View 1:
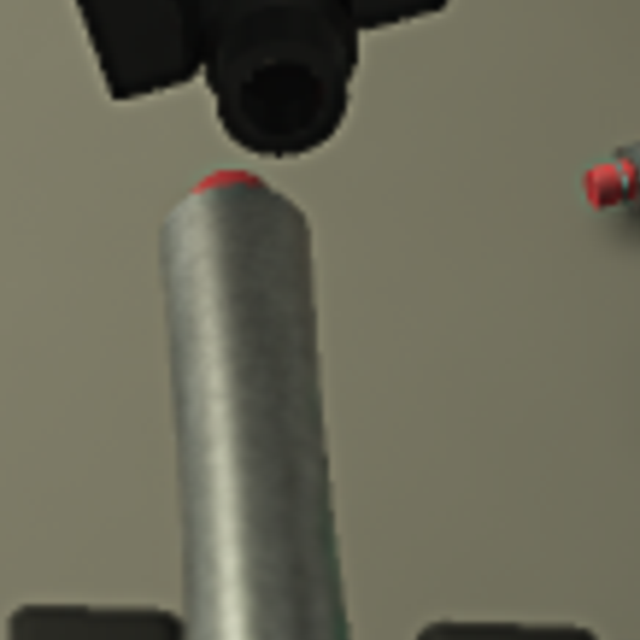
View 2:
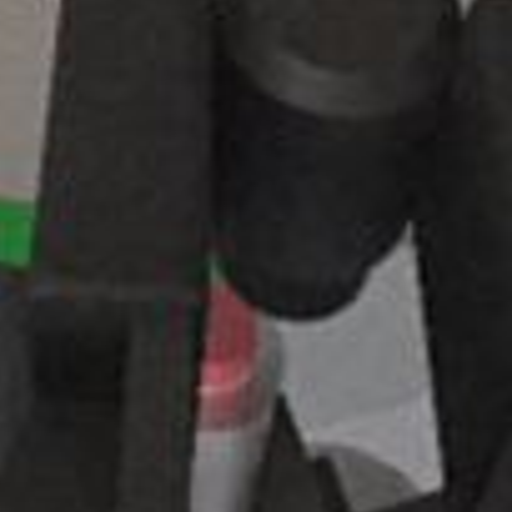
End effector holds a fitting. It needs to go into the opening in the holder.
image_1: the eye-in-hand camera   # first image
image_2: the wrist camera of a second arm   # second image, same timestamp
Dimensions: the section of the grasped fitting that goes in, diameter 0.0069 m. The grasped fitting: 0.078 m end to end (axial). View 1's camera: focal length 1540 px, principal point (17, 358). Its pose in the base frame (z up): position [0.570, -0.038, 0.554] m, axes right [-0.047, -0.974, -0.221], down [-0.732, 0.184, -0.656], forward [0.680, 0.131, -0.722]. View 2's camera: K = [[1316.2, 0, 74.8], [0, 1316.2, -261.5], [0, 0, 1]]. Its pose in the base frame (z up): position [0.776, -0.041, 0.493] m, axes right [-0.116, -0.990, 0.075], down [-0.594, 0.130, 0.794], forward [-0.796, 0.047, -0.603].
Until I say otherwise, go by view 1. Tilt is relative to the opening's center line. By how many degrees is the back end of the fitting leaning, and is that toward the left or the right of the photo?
2°, toward the right.
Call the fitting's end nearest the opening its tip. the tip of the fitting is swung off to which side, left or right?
left
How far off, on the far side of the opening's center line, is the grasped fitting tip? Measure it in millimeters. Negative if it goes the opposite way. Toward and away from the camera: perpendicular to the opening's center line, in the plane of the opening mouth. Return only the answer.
1.5
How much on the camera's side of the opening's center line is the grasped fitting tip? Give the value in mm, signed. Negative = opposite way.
-1.5
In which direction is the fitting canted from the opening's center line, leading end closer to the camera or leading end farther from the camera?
Closer
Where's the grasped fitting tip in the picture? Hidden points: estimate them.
(230, 203)
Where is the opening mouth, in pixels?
(281, 100)
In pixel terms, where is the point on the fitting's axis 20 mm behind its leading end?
(243, 358)
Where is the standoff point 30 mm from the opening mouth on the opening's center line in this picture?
(293, 297)
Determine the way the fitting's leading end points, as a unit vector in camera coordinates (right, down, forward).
[0.06, -0.63, 0.77]
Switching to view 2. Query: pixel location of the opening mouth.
(291, 243)
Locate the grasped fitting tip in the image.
(213, 322)
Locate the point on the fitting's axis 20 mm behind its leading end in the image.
(208, 413)
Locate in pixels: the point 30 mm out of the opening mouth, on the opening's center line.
(259, 412)
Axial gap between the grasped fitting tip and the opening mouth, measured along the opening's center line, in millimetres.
14.3 mm
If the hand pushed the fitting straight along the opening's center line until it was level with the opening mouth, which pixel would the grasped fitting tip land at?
(224, 234)
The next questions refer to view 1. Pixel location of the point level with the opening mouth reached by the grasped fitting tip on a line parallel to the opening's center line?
(230, 118)
